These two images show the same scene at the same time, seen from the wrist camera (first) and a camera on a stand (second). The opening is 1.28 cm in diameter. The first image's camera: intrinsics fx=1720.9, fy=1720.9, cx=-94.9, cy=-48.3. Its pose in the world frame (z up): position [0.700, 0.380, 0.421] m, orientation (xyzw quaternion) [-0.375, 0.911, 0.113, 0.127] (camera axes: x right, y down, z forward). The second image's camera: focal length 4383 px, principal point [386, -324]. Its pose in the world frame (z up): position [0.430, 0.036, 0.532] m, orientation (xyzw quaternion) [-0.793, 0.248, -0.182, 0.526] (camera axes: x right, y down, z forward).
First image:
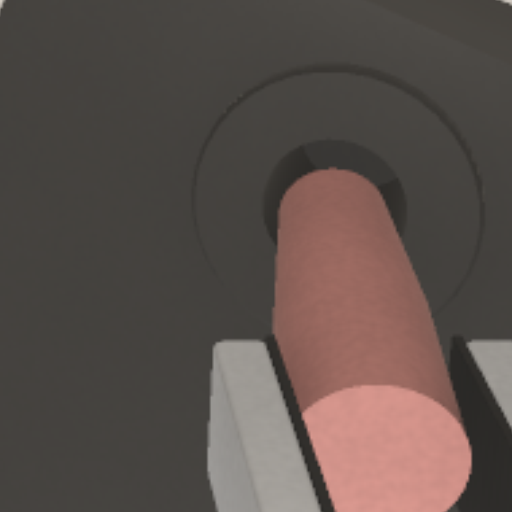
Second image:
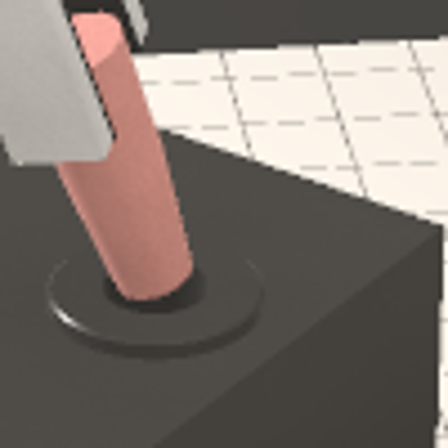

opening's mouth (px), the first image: [333, 208]
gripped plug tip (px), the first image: [332, 214]
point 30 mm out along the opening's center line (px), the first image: [300, 310]
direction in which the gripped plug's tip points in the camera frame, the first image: [0.14, -0.38, 0.92]
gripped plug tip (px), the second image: [154, 274]
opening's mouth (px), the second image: [155, 286]
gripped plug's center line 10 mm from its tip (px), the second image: [129, 208]
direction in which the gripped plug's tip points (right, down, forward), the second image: [0.27, 0.84, 0.48]
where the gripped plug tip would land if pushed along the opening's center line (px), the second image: [154, 286]
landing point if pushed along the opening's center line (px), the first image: [333, 210]
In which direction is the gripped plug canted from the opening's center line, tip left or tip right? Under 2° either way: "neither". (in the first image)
left
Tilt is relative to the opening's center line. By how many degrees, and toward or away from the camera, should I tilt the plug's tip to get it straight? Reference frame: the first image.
13 degrees, away from the camera.
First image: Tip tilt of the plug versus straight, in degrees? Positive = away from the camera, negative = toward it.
-13°
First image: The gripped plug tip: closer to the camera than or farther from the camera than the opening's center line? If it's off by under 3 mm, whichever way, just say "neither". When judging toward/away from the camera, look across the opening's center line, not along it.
neither
